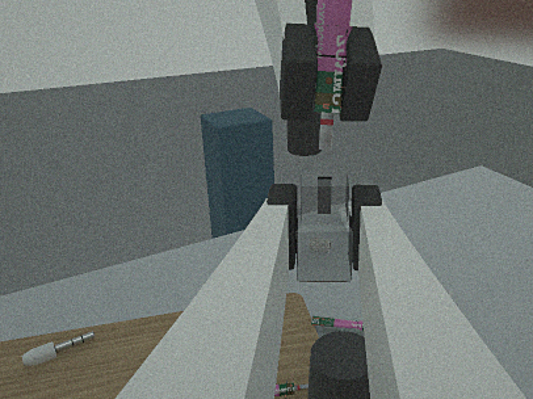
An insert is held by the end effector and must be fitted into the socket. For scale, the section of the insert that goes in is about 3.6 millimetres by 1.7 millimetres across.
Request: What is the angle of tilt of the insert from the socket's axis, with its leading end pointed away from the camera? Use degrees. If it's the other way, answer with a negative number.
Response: -1.2
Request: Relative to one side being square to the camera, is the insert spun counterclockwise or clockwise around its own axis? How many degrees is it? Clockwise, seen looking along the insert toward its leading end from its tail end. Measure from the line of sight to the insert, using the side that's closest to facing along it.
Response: Can't tell exactly from this view: somewhere between 20.0 degrees clockwise and 29.0 degrees counterclockwise. I'd look again from closer, or from another side.
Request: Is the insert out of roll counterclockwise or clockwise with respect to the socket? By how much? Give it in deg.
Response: Can't tell exactly from this view: probably between 20.0 degrees clockwise and 29.0 degrees counterclockwise. A closer look or another angle would help.
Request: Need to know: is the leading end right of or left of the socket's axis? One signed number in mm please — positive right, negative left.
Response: 0.0
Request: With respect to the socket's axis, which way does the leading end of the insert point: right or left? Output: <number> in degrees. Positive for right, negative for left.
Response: -2.9
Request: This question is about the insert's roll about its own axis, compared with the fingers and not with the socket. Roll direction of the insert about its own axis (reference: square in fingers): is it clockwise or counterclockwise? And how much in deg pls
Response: Hard to tell from this view: probably between 46.0 degrees clockwise and 3.0 degrees counterclockwise. I'd look again from closer, or from another side.
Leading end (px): [325, 149]
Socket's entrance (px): [324, 177]
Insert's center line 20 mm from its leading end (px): [329, 80]
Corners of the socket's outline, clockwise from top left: [317, 176], [331, 176], [331, 179], [317, 179]
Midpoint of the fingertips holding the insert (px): [329, 94]
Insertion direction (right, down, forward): [-0.01, 0.92, 0.40]
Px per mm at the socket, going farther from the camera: 1.4
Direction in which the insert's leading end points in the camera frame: [-0.06, 0.92, 0.38]
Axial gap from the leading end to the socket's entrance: 8.6 mm
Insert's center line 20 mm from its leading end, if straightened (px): [326, 80]
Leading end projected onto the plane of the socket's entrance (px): [324, 176]
